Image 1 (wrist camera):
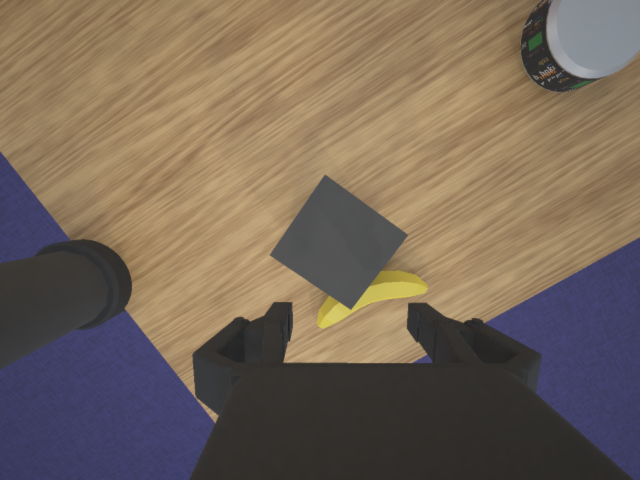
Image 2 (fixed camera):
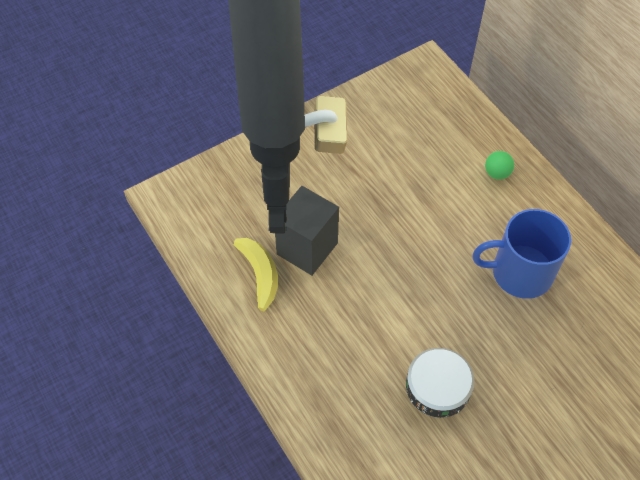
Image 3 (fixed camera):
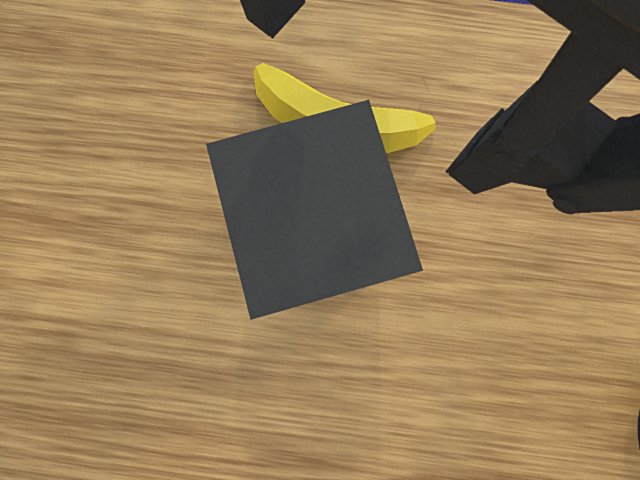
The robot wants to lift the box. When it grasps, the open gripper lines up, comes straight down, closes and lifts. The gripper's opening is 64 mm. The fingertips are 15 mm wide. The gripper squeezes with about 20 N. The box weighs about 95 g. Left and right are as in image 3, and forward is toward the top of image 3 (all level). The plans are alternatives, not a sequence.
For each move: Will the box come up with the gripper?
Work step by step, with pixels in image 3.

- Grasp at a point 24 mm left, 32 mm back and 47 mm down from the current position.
Open fingertips: [243, 172] and [361, 269]
Their height above the table: 73 mm
Way in: a finger hits the box at [214, 168].
Answer: No

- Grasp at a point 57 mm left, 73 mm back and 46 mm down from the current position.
Open fingertips: [156, 271] and [277, 376]
Their height above the table: 75 mm
Way in: clear.
Between the pads: nothing. They close 6 mm to the side of it.
Answer: No
